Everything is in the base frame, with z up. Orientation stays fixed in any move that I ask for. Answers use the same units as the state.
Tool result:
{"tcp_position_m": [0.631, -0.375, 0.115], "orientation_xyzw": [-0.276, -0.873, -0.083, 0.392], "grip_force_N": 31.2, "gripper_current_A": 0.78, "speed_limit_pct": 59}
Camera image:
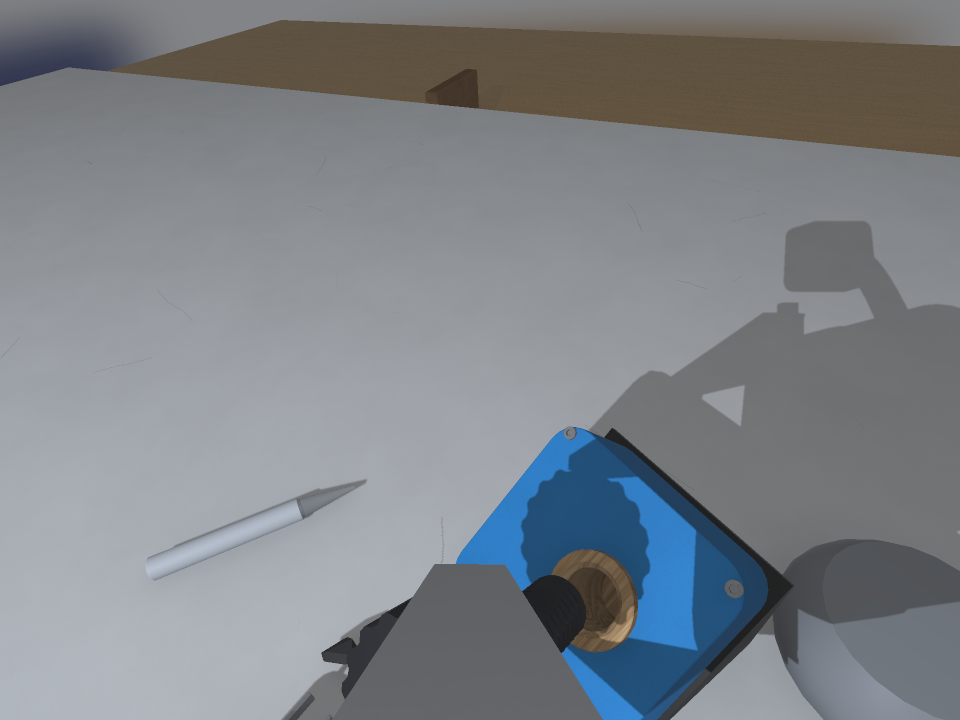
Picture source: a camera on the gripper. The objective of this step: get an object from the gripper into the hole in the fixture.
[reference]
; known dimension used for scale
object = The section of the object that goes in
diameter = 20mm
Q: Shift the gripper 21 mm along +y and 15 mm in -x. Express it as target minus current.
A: [-0.015, 0.021, 0.000]
